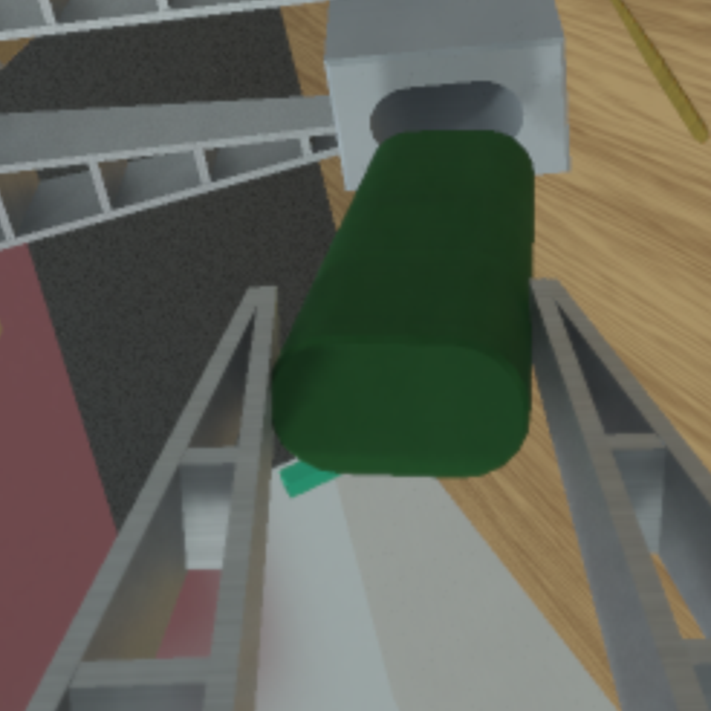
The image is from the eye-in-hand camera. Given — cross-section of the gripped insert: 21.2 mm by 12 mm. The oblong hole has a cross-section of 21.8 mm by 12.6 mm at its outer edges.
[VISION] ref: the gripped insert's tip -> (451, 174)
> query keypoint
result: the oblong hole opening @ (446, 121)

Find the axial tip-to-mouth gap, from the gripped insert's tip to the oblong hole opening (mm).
15.5 mm
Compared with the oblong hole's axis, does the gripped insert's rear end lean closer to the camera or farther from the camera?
Closer
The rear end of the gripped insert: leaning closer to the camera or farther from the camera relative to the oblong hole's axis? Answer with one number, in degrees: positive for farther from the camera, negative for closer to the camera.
-20
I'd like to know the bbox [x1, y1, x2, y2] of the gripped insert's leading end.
[373, 132, 530, 215]
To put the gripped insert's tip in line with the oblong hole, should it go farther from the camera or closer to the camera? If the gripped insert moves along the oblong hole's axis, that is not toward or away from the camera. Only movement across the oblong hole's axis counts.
Farther
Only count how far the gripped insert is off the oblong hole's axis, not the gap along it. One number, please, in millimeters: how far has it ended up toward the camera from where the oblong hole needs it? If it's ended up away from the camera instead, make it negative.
+2.9 mm
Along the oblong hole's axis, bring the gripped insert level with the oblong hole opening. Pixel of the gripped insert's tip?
(445, 104)
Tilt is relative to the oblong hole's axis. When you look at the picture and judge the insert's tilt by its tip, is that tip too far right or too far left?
The tip is too far right.
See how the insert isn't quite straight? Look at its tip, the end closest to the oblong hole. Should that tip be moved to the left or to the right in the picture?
Left
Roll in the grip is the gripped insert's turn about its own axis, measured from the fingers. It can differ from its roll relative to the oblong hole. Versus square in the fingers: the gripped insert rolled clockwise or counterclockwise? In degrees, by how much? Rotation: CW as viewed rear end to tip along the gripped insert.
Counterclockwise, 3°
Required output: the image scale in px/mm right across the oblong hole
7.1
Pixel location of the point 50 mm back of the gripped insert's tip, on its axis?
(402, 376)
